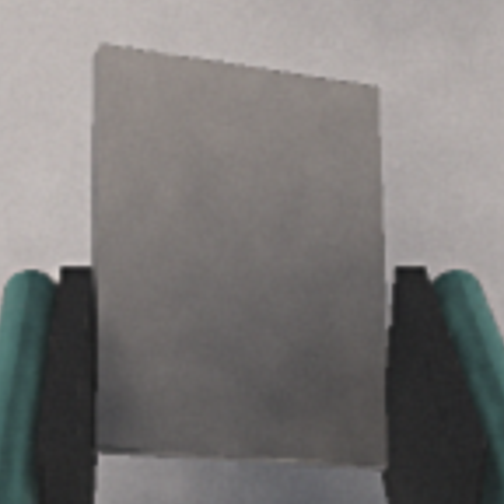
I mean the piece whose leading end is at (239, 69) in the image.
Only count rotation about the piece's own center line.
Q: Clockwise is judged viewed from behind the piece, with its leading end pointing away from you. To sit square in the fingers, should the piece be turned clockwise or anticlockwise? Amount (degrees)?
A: anticlockwise, 20°
